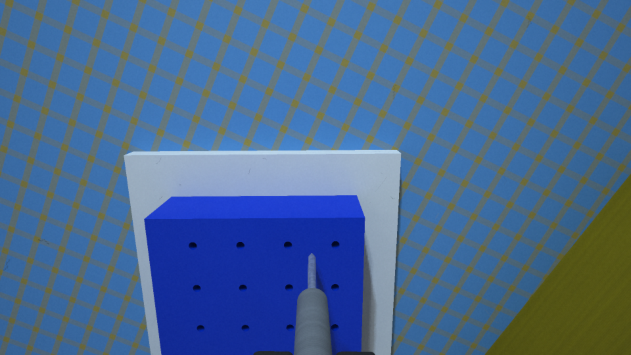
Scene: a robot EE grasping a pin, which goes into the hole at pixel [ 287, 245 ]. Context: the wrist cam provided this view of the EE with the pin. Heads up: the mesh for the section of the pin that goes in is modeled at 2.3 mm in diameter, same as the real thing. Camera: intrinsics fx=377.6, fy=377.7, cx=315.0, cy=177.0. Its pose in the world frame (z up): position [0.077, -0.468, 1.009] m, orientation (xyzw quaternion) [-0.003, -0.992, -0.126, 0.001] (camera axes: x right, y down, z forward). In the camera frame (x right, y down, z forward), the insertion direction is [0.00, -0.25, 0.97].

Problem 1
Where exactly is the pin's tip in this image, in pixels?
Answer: [311, 253]

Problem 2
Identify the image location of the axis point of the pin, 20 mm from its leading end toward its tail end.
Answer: [312, 283]

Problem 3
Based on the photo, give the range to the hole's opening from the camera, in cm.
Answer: 12.7 cm

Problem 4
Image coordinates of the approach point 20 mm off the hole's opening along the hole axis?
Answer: [283, 275]

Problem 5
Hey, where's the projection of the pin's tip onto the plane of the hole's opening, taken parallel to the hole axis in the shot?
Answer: [311, 247]

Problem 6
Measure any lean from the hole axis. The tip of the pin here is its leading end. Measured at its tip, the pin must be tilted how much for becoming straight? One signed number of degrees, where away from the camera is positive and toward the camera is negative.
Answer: -3°

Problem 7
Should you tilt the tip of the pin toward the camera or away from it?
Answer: toward

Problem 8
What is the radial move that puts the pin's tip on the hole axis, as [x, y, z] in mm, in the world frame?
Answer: [7.8, -1.0, 0.0]

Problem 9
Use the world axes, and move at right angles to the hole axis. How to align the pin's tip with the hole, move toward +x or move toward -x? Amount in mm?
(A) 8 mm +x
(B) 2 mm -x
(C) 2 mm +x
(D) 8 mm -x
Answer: A

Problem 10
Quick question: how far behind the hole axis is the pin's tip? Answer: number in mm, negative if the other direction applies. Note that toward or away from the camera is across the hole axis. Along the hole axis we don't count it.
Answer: 0

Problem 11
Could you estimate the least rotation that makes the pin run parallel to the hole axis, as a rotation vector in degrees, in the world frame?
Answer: [-3, 1, 0]
